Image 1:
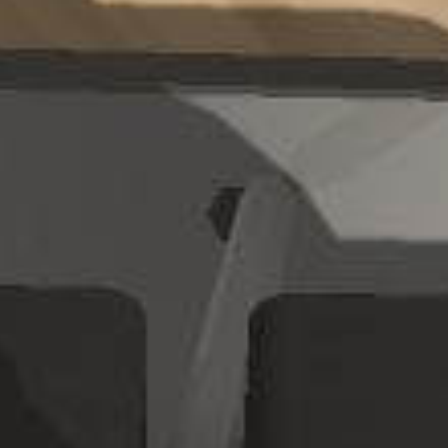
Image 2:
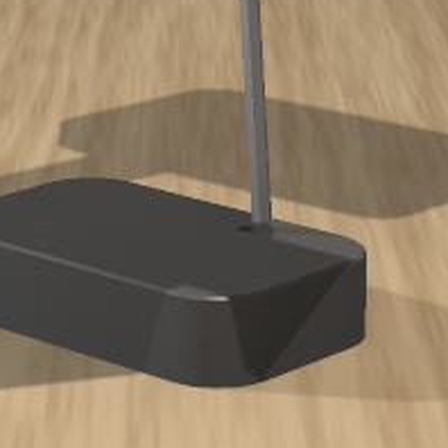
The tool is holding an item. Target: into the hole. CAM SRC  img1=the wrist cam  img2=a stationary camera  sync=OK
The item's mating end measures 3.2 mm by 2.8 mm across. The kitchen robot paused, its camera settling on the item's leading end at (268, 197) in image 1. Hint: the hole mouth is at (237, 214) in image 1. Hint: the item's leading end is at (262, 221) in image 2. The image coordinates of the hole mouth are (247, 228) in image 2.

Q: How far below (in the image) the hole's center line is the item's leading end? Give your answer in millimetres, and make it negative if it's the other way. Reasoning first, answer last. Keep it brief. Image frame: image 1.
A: Tip at (268, 197), hole at (237, 214)
Gap along the axis ≈ 1.2 mm
Pushed straight in, it lands at (267, 193)
Its miss has a component of 20.9 px toward the top of the picture
Scale that way ≈ 16.34 px/mm
Offset = 20.9 / 16.34 = 1.3 mm
=> -1.3

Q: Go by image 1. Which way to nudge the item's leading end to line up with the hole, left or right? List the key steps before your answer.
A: Tip at (268, 197), hole at (237, 214)
Gap along the axis ≈ 1.2 mm
Pushed straight in, it lands at (267, 193)
Its miss has a component of 30.4 px right
Scale that way ≈ 16.68 px/mm
Offset = 30.4 / 16.68 = 1.8 mm
=> left

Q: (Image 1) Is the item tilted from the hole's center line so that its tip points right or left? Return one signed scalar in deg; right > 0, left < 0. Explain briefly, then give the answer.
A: Tip at (268, 197)
30 mm back along its center line: (237, 332)
If it were straight, that would be at (284, 332)
The difference has a component of 46.7 px left
At about 21.78 px/mm, that's 46.7 / 21.78 = 2.1 mm
Its back end leans asin(2.1 / 30) = 4° that way, so its tip points right
=> 4
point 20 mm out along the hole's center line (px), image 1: (241, 298)
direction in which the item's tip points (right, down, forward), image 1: [0.06, -0.15, 0.99]
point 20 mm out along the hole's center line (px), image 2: (247, 103)
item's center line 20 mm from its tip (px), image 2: (254, 95)
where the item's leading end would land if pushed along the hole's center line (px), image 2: (262, 229)
